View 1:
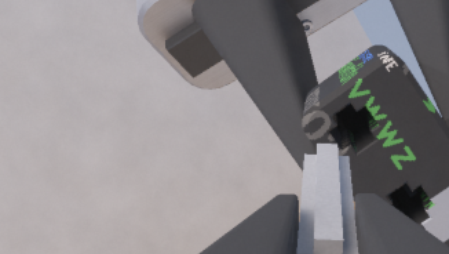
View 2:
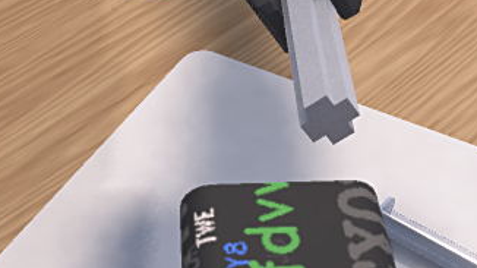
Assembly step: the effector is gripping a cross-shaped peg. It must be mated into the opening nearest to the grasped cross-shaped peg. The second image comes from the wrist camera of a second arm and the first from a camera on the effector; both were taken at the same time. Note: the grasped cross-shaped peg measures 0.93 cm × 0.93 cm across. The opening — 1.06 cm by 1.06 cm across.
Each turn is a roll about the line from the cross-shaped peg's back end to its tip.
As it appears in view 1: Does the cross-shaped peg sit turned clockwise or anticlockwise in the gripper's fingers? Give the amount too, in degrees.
clockwise, 3 deg
